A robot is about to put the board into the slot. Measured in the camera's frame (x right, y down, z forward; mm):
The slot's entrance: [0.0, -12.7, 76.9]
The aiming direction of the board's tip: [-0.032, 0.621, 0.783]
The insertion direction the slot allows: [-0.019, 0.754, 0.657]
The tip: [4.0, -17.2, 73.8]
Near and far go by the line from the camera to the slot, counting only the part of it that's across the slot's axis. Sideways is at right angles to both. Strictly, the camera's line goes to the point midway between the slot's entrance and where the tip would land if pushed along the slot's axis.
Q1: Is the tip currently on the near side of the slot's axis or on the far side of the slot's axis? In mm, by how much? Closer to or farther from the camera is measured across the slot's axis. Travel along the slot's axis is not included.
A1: far side, 1 mm
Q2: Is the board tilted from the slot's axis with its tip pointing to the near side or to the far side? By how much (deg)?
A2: far side, 10 degrees
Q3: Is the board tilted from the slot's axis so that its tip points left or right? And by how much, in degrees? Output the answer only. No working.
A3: left, 1 degree
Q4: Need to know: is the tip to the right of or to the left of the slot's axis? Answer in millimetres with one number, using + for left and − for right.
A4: -4
